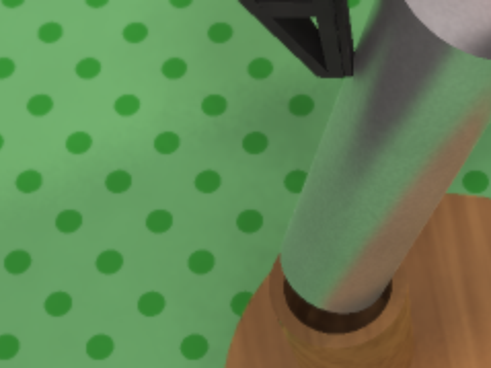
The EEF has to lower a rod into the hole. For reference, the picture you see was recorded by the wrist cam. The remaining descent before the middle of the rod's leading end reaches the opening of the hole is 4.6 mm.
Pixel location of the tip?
(334, 263)

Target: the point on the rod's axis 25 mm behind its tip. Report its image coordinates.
(370, 192)

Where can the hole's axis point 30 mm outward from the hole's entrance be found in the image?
(315, 202)

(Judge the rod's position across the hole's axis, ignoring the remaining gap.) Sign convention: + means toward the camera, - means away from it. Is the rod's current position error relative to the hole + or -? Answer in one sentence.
The error is -.

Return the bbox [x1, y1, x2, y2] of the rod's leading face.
[280, 215, 386, 312]

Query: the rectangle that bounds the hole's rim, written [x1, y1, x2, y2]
[283, 235, 392, 334]

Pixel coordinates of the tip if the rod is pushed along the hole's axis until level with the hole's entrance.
(337, 274)

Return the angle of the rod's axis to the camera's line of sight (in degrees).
35

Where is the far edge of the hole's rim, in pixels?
(325, 237)

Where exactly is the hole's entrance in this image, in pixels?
(338, 283)

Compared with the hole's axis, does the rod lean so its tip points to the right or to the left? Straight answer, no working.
Left

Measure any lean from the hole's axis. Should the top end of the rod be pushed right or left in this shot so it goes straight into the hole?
Left.
